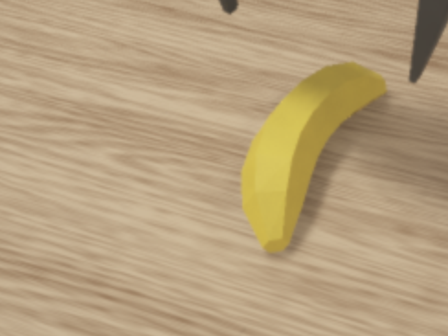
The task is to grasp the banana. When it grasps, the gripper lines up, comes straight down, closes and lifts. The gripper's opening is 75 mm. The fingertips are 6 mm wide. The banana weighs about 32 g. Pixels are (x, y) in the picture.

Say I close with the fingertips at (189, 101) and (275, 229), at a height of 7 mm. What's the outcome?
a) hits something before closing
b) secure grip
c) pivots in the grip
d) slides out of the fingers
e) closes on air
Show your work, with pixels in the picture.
Way in: a finger hits the banana at (280, 219).
Answer: a
